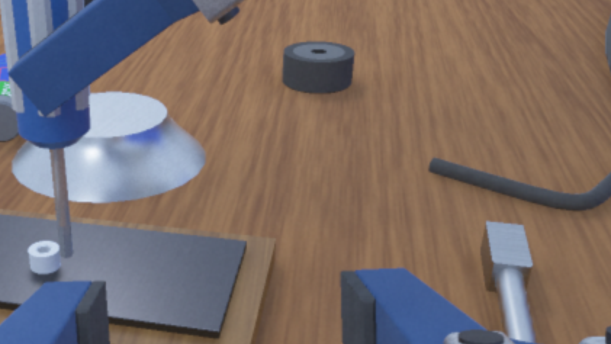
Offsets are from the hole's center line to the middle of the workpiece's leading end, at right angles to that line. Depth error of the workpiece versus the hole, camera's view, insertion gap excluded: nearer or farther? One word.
nearer
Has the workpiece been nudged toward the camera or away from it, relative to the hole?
Toward it
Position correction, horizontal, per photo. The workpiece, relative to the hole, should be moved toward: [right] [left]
Left
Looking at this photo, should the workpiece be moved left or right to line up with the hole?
It should be moved left.
